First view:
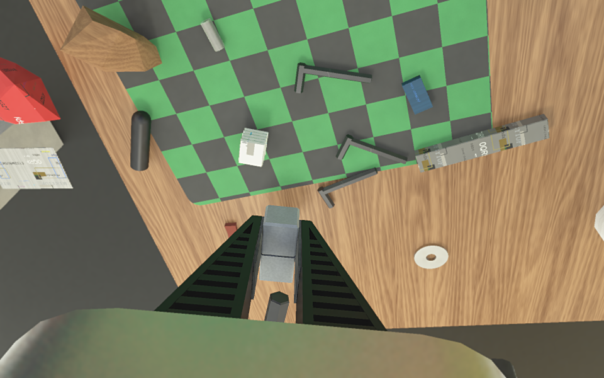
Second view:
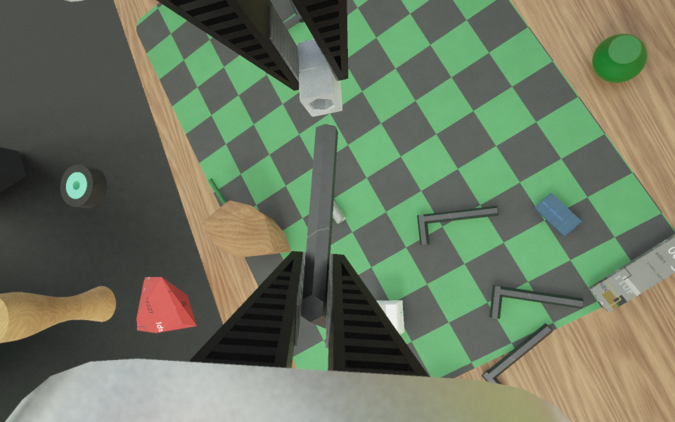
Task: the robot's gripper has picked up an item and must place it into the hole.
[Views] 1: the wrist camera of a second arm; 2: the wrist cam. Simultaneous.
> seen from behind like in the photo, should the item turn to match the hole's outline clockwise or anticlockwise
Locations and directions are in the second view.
anticlockwise
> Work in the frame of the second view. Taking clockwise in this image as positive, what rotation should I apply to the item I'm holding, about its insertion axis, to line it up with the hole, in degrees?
-7.3°
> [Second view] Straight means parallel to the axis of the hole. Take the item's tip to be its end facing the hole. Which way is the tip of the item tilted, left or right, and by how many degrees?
Right, 6.8 degrees
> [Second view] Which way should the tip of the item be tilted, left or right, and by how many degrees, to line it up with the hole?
Left, 6.8 degrees
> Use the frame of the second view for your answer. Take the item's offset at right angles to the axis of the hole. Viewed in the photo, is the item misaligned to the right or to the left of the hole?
Right
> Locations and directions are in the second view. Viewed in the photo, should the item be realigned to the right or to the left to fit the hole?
Left
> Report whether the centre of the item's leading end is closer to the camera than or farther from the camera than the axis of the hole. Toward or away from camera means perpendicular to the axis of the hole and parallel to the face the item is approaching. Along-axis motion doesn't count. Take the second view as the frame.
Closer
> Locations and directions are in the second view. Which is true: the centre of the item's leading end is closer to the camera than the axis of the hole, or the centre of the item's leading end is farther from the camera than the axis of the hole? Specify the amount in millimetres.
2.8 mm closer
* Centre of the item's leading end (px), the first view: [279, 297]
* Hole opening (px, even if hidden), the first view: [276, 270]
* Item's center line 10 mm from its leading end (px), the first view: [275, 317]
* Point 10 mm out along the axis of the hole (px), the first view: [274, 290]
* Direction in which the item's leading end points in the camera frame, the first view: [0.21, -0.89, -0.40]
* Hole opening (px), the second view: [321, 105]
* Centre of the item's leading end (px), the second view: [327, 128]
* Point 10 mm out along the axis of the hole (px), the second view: [323, 130]
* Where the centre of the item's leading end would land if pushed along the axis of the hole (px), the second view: [325, 101]
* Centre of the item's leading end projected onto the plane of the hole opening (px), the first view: [282, 274]
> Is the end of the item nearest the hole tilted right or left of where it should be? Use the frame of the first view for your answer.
right
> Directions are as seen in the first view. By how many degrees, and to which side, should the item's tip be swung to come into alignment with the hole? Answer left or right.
6.3 degrees, left
